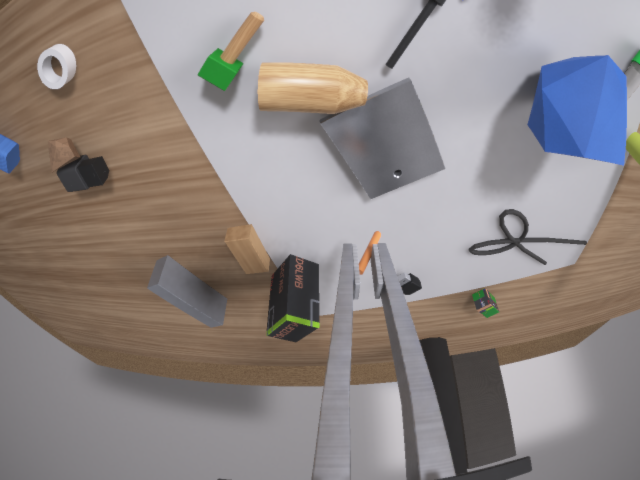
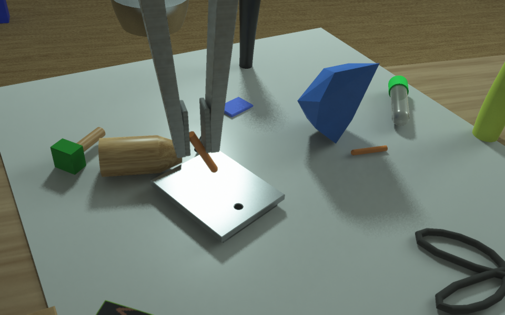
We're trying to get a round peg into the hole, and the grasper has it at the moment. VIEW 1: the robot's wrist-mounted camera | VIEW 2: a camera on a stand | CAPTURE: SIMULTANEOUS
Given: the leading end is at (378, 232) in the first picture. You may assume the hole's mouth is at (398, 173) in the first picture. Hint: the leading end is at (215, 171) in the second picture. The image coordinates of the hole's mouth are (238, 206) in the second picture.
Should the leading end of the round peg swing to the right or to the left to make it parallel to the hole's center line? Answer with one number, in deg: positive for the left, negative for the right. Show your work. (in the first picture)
Leading end at (378, 232)
20 mm back along its center line: (365, 260)
If it were straight, that would be at (383, 262)
The difference has a component of 17.6 px to the left
At about 2.03 px/mm, that's 17.6 / 2.03 = 8.7 mm
Its rear end leans asin(8.7 / 20) = 26° that way, so its leading end points to the right
Answer: 26

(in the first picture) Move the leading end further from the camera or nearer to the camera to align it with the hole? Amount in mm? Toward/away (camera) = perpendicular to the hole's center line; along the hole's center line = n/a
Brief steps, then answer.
The first picture: leading end at (378, 232), hole at (398, 173)
The second picture: leading end at (215, 171), hole at (238, 206)
Let g be the gap along the axis, d the offset away from the first picture's camera, and s the offset to the right in the first picture
s ≈ -18.8 mm
In the first picture it looks 26.3 mm out along the axis: 0.63 g + 0.77 d + 0.06 s = 26.3
In the second picture it looks 17.0 mm out along the axis: 0.73 g - 0.56 d + 0.4 s = 17.0
Solving: g = 37.4 mm, d = 5.0 mm
Answer: 5.0 mm nearer
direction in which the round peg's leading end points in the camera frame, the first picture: [0.45, -0.69, 0.57]
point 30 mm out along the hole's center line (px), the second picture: (241, 166)
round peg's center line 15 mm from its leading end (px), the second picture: (202, 152)
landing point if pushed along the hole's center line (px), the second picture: (214, 223)
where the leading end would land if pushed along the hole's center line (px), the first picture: (369, 186)
